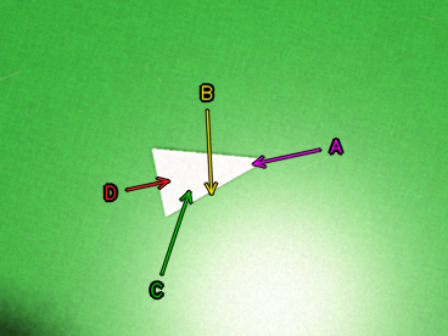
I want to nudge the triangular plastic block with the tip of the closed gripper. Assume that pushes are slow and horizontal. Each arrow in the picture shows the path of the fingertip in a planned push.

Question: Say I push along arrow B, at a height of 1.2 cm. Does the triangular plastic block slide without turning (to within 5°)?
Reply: No.
